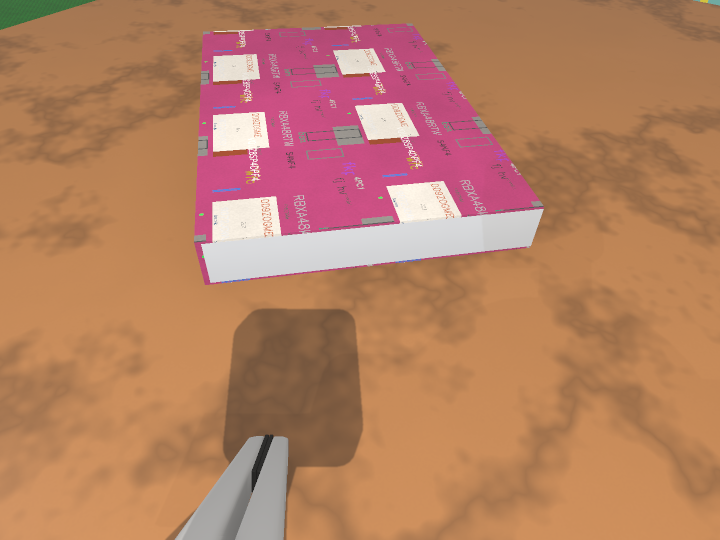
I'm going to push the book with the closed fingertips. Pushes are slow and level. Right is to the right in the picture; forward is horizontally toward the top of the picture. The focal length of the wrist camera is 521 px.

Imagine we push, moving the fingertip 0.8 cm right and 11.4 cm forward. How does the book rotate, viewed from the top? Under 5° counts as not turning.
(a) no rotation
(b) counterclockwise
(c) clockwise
a
